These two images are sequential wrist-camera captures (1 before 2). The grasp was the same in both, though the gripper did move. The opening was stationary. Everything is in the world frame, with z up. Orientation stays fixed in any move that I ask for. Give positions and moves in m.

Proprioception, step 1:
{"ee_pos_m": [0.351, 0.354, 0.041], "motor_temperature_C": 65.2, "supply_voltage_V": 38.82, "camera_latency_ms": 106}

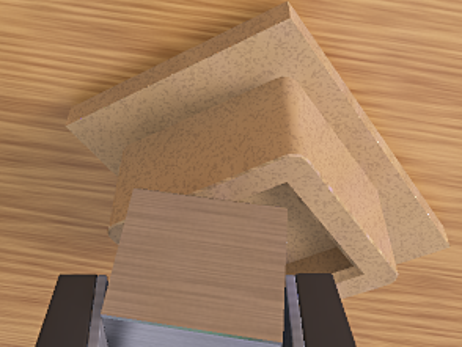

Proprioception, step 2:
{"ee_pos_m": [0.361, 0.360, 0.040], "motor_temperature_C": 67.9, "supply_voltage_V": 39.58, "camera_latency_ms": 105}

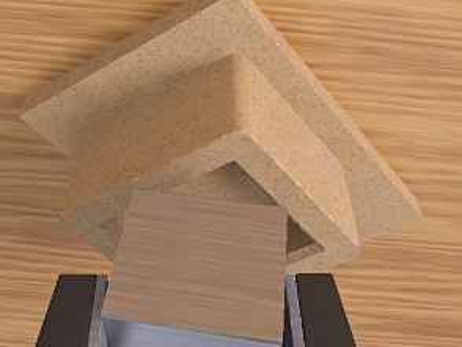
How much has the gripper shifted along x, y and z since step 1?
[0.010, 0.006, -0.001]
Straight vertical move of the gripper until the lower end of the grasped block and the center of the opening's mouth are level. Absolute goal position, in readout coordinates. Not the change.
[0.361, 0.360, 0.030]
